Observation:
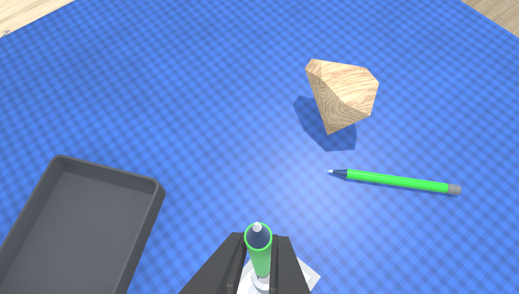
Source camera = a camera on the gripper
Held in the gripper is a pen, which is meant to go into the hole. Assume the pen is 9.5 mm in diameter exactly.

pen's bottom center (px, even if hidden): [262, 270]
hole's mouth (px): [265, 274]
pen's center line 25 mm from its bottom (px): [261, 265]
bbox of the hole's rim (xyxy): [256, 265, 274, 284]
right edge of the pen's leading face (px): [268, 270]
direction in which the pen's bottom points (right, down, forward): [0.02, 0.43, 0.90]
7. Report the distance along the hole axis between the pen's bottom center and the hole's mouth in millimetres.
Unclear from nearly end-on: roughly 0 to 15 mm. A look from the side would settle it.
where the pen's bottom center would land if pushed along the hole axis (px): [262, 270]
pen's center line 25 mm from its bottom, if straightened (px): [261, 265]
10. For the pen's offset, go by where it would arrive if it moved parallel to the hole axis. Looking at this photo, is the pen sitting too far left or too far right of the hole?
It's sitting too far left.
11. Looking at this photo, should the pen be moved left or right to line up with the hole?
It should be moved right.
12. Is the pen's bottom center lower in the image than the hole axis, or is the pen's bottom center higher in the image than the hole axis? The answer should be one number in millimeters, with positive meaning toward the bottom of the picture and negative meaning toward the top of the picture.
-2
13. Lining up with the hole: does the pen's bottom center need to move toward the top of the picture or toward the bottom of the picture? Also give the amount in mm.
2 mm down
